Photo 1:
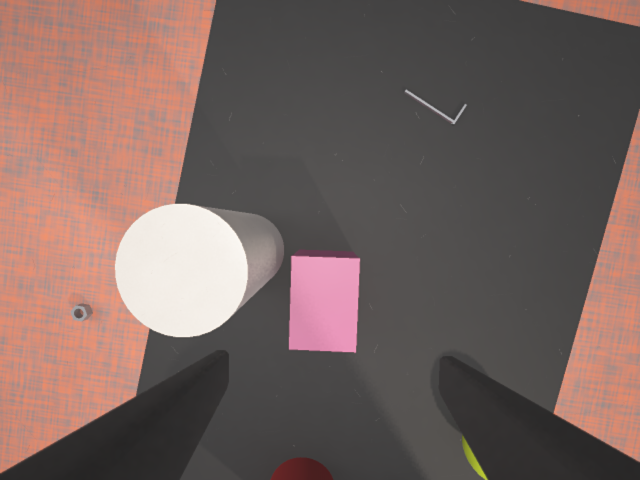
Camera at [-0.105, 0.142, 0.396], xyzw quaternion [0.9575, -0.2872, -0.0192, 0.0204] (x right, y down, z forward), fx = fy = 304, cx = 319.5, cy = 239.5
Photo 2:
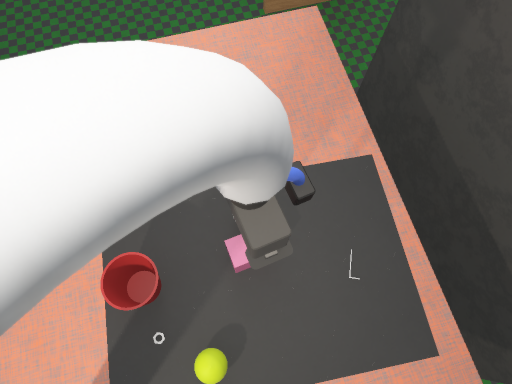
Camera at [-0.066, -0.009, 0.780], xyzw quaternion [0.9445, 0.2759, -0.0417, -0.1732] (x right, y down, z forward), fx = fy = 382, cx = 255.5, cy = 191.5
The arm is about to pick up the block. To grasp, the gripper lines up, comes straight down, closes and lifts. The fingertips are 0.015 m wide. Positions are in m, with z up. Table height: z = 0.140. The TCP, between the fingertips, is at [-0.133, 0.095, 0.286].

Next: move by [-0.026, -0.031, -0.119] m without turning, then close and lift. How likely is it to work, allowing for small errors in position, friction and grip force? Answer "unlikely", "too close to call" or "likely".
too close to call

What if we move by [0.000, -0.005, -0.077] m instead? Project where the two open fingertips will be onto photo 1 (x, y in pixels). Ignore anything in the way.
[273, 316] and [398, 319]

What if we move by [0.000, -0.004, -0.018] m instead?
[247, 356] and [428, 360]

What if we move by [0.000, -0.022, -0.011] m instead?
[267, 398] and [457, 404]

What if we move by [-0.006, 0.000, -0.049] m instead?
[248, 331] and [395, 335]
